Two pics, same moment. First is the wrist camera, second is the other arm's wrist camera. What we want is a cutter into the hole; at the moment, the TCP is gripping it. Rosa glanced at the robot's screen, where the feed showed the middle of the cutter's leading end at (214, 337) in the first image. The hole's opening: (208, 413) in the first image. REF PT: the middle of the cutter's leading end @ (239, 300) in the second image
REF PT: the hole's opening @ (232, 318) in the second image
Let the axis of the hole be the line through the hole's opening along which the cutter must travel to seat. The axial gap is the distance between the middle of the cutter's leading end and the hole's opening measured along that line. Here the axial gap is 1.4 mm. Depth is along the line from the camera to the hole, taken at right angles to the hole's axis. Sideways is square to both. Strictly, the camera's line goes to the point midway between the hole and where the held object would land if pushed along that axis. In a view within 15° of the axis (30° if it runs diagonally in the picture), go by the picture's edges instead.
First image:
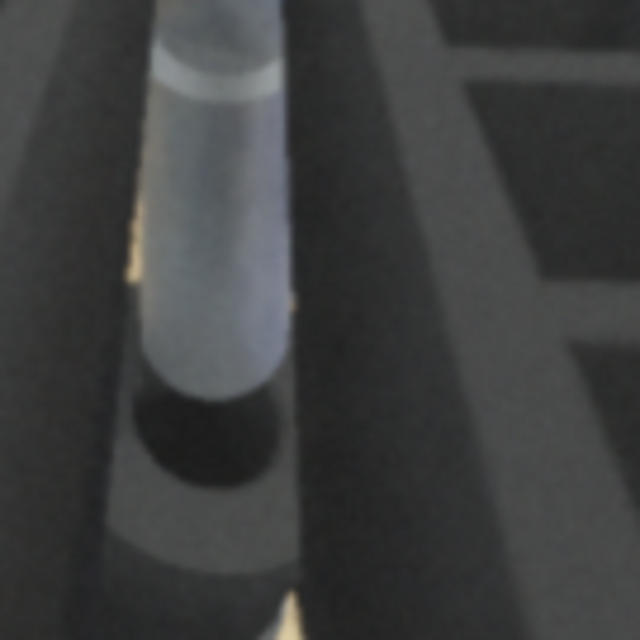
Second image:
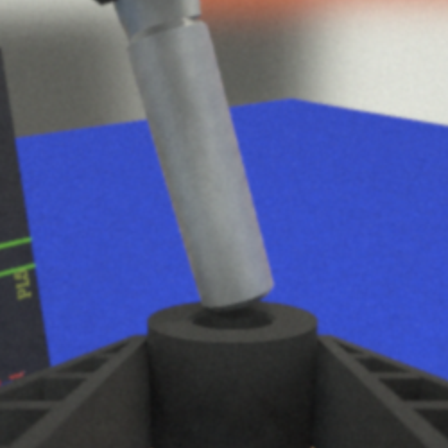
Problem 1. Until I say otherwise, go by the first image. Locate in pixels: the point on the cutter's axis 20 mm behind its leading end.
(218, 203)
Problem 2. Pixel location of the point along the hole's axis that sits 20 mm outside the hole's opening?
(281, 275)
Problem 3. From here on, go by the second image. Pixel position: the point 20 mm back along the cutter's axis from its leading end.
(205, 179)
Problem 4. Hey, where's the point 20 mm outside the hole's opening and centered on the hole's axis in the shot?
(232, 187)
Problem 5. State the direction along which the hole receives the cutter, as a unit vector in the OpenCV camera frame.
[0.00, 0.95, 0.32]
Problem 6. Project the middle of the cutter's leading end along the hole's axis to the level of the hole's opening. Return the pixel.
(239, 309)
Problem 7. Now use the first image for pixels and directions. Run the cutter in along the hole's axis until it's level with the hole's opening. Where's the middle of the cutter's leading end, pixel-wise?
(209, 346)
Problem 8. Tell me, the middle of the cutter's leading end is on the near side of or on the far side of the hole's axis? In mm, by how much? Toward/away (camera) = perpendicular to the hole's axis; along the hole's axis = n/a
6 mm to the far side
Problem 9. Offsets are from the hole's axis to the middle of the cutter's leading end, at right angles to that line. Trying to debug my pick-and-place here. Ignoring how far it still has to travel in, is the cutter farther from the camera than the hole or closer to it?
Farther
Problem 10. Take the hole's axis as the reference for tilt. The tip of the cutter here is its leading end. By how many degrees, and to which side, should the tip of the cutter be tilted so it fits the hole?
12.3° to the left
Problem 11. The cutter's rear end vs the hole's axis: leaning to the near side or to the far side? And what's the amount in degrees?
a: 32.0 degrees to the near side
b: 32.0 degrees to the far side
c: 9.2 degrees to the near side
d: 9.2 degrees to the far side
c
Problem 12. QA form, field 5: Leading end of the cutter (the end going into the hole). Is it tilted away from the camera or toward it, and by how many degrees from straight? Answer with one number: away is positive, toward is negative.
9.2°
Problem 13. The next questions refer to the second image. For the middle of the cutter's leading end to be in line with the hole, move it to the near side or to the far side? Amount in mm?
6 mm to the near side
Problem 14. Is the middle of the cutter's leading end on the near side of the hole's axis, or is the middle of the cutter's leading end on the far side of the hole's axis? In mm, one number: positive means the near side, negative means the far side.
-6
